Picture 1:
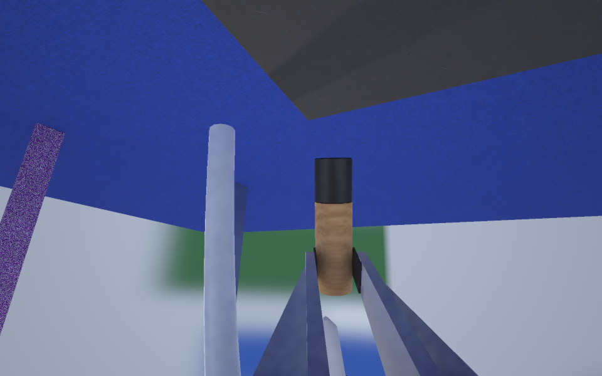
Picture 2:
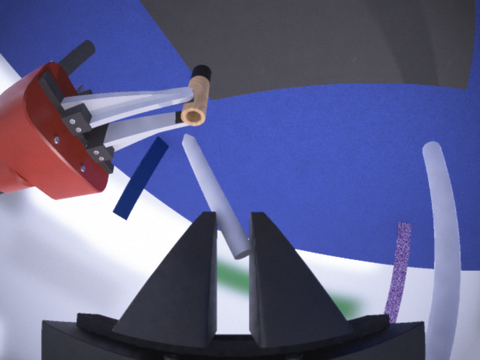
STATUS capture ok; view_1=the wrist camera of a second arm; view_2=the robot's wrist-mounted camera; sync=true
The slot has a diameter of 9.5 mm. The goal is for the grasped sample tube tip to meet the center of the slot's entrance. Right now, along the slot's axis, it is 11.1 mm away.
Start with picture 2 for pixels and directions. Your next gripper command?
Tilt the grasped sample tube's rear end 20° to the left and 17° further from the camera, pivoting on its tip. Shift the grasped sample tube 2.4 mm to the right and 4.9 mm nearer to the camera. Then slide it straight in.
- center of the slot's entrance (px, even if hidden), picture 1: [333, 288]
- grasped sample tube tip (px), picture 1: [325, 318]
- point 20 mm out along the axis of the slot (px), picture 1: [334, 333]
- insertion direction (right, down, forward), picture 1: [-0.01, -1.00, -0.08]
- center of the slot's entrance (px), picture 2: [193, 117]
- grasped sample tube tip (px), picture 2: [185, 135]
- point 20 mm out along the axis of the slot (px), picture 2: [189, 141]
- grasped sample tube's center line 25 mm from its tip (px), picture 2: [198, 161]
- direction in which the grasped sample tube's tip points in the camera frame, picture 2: [-0.43, -0.69, 0.58]
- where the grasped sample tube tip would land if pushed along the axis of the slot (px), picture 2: [188, 122]
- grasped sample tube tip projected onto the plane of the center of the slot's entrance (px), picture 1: [325, 292]
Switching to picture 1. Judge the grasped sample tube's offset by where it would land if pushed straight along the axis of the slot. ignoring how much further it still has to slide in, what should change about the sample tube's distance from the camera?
make it farther
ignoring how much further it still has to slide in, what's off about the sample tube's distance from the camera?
it's too close
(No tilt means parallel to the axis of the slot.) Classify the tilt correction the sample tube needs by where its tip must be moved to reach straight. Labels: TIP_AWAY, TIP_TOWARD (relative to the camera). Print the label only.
TIP_AWAY
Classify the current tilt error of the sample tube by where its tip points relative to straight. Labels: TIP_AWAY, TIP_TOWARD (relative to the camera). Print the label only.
TIP_TOWARD
